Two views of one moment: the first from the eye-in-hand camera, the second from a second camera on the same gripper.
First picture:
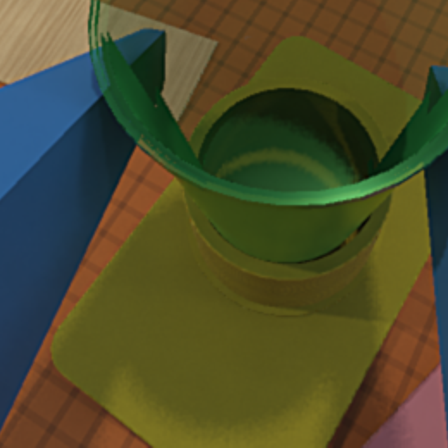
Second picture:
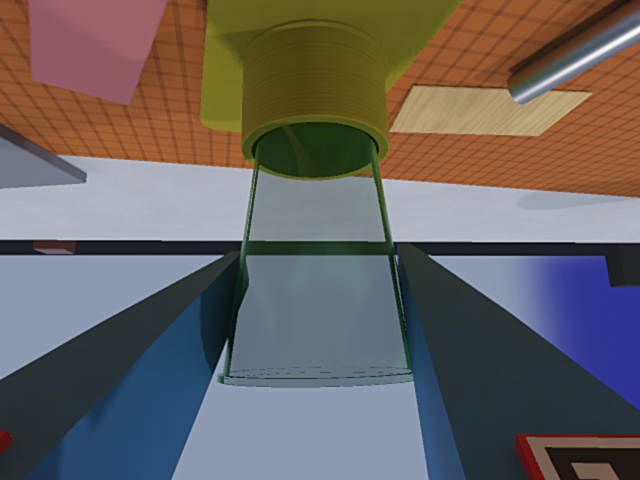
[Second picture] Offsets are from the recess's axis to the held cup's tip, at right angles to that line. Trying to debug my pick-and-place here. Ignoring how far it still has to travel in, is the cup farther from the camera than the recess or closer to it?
Closer
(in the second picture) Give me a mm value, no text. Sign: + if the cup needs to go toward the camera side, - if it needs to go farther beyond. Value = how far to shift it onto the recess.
-1.6
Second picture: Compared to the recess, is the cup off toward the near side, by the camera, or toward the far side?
Toward the near side, 1.6 mm.
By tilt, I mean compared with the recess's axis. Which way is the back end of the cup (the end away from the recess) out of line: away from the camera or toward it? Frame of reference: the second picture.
Toward it
